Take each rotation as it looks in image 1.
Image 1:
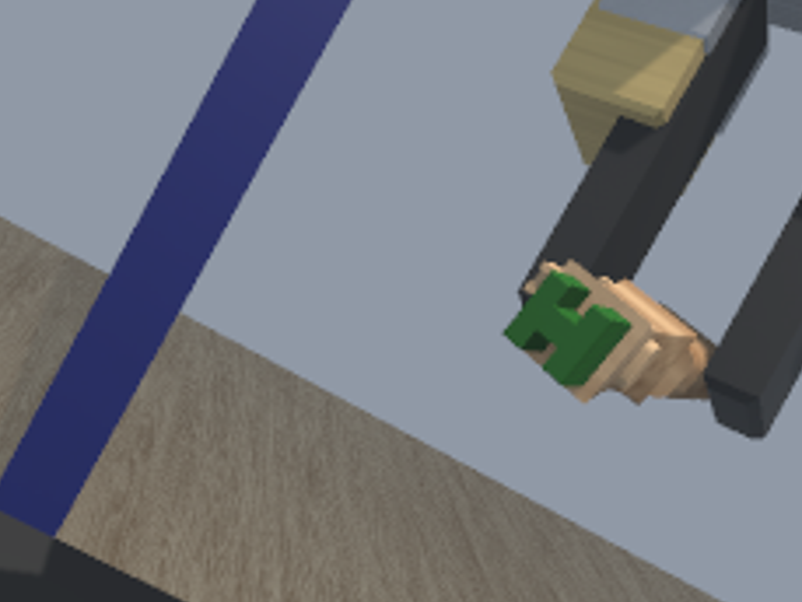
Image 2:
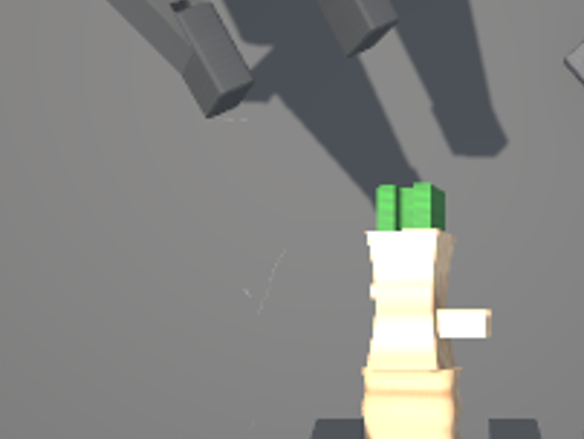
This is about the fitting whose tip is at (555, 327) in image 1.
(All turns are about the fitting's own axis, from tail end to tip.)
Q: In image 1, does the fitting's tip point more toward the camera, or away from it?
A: Toward
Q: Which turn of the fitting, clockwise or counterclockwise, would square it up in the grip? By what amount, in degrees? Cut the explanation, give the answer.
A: 15.5 degrees counterclockwise
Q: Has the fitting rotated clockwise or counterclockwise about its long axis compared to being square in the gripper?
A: Clockwise
